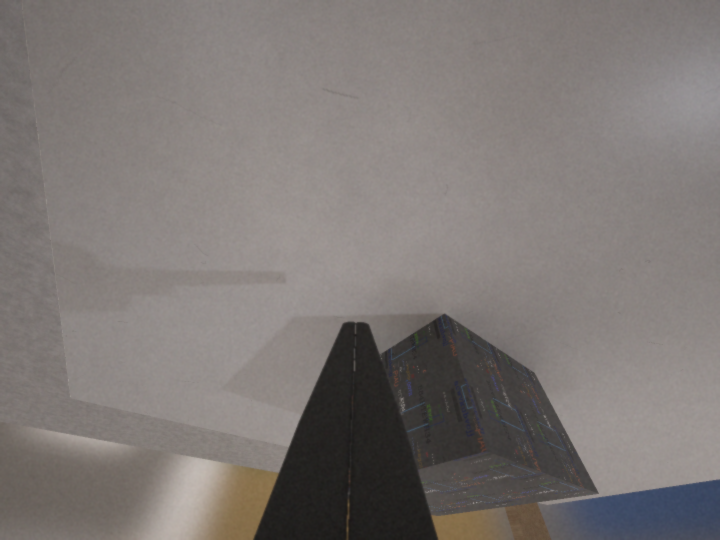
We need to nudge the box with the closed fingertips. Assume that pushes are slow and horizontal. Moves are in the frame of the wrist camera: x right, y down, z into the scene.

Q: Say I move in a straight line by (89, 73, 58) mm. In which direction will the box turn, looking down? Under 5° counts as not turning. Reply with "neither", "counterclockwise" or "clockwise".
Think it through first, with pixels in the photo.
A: The push goes from (355, 326) to (476, 407).
In the photo, it goes mostly right.
The center of mass is at (440, 427).
The push's line passes above the center of mass.
Pushing right, above the center of mass, turns it clockwise.
Answer: clockwise

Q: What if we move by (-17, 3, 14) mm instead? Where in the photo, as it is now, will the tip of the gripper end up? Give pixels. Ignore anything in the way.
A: (327, 326)

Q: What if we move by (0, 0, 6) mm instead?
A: (356, 323)

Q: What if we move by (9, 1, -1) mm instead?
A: (373, 328)
